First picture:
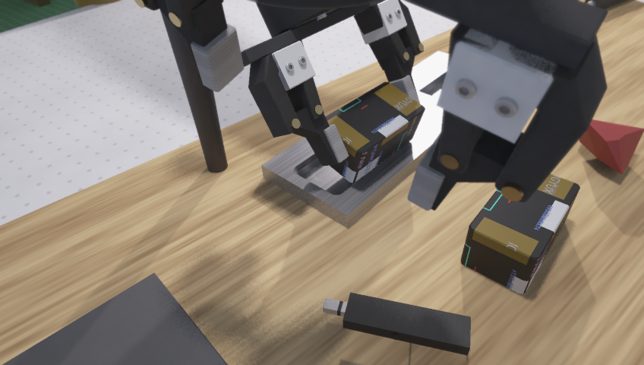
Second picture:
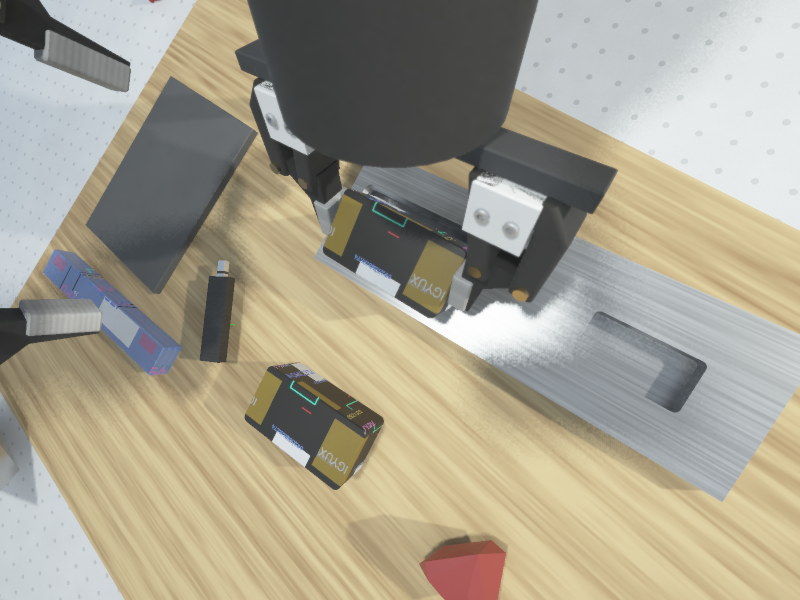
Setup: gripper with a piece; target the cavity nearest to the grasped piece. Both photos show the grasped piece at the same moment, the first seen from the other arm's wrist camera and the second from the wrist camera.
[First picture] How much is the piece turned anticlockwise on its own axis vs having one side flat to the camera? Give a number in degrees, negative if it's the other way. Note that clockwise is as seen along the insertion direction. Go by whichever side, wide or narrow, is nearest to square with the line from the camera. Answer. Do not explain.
-27
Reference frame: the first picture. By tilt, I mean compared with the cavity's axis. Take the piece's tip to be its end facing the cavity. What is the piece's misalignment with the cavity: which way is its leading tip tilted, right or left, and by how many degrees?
Left, 12 degrees
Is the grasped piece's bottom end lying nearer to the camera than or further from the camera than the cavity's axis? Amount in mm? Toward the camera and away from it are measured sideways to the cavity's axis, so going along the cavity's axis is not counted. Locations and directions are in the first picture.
4.1 mm further
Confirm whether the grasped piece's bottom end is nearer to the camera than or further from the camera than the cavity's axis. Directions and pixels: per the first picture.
Further
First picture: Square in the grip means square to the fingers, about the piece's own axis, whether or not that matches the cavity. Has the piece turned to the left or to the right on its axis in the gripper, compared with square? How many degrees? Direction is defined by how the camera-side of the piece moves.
1° left
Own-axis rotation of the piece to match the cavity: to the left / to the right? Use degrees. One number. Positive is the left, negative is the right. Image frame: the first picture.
-1
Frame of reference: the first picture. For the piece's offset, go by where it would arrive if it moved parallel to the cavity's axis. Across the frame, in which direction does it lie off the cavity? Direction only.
right
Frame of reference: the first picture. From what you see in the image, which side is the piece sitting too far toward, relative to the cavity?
The right
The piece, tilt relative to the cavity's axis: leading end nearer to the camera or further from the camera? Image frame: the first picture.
Further
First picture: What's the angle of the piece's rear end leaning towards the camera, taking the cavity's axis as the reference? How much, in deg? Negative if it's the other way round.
+9
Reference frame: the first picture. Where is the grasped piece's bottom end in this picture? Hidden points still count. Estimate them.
(365, 144)
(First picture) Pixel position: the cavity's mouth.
(349, 156)
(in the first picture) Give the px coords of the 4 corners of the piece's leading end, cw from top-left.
(313, 152), (376, 111), (412, 138), (351, 183)
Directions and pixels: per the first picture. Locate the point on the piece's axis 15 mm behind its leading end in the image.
(371, 125)
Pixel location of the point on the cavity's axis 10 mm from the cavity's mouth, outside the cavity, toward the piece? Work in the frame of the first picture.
(349, 141)
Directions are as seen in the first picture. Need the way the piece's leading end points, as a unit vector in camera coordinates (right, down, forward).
[-0.16, 0.64, 0.75]
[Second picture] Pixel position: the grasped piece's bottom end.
(410, 251)
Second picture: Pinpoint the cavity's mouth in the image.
(402, 238)
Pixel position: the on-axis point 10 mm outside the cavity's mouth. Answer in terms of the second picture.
(396, 232)
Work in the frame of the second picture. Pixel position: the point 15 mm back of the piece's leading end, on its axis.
(396, 251)
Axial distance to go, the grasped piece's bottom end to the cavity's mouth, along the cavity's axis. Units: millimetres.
5.1 mm
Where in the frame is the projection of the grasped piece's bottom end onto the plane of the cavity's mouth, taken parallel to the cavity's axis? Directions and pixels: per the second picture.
(412, 254)
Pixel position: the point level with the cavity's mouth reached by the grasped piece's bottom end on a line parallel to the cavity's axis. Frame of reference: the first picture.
(364, 152)
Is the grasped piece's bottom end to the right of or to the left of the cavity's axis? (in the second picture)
Right
